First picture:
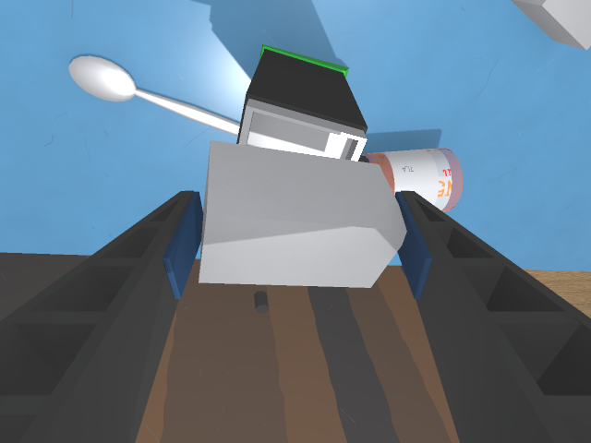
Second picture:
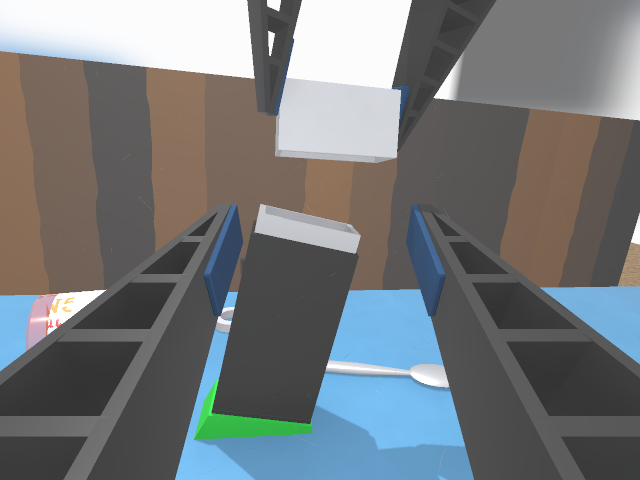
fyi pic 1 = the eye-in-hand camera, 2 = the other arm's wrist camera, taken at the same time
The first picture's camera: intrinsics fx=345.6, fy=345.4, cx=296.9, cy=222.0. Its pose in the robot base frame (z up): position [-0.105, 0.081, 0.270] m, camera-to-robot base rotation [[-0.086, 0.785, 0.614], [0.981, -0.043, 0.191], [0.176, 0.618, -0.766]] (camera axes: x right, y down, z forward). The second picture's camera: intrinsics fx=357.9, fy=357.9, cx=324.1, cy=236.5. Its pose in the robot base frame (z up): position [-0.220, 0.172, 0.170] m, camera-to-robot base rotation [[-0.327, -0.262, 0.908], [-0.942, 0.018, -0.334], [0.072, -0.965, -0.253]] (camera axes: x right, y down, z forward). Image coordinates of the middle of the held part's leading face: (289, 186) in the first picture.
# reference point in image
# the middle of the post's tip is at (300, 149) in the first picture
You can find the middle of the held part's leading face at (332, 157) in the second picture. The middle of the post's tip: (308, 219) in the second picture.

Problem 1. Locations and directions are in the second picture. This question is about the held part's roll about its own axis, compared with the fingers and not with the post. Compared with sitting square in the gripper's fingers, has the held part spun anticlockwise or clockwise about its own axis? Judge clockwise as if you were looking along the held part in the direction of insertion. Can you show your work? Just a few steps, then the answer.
Across its leading end, its midline runs from (276, 153) to (386, 160)
Square in the fingers, that would run from (279, 151) to (379, 161)
So it's rolled about 15° clockwise
Final answer: Clockwise
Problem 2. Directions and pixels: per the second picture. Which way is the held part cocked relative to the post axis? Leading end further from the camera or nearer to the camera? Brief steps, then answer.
If it were straight, the held part would be seen about 90° from end-on
It's seen about 96° from end-on
Its rear end leans 96 - 90 = 6° further from the camera, so its leading end points nearer to the camera
Final answer: Nearer
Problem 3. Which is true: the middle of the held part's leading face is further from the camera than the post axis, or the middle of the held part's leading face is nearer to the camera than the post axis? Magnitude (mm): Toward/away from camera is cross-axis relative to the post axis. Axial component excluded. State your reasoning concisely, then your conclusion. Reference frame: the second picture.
The second picture: leading end at (332, 157), post at (308, 219)
The first picture: leading end at (289, 186), post at (300, 149)
Let g be the gap along the axis, d the offset away from the second picture's camera, and s the offset to the right in the second picture
s ≈ 4.3 mm
In the second picture it looks 35.2 mm out along the axis: 0.98 g + 0.18 d = 35.2
In the first picture it looks 13.3 mm out along the axis: 0.41 g + 0.82 d - 0.4 s = 13.3
Solving: g = 35.8 mm, d = 0.4 mm
Final answer: Further, 0.4 mm
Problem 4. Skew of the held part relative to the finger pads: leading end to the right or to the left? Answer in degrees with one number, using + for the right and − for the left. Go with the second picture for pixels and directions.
8
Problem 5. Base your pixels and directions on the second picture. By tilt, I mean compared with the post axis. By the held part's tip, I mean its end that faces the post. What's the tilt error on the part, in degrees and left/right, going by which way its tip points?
12° right
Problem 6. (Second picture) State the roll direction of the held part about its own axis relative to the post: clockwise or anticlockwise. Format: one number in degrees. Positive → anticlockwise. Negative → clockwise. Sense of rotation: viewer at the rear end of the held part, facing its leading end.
1
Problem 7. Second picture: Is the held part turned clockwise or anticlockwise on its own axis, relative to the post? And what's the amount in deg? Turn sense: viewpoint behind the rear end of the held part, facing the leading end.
Anticlockwise, 1°
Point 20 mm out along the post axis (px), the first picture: (300, 169)
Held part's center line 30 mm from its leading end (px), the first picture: (301, 249)
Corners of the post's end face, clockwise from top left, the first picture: (246, 105), (367, 139), (346, 187), (235, 159)
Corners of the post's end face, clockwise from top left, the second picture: (260, 203), (350, 224), (360, 235), (258, 212)
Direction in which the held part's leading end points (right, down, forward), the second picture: [-0.05, 0.99, 0.11]
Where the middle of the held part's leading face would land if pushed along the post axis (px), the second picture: (316, 220)
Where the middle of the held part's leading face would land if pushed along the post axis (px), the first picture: (291, 146)
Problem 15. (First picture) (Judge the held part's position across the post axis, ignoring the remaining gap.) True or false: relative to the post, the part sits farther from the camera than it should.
False
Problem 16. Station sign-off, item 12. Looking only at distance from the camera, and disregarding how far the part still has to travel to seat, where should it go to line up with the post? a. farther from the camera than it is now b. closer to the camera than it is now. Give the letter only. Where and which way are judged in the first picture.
a
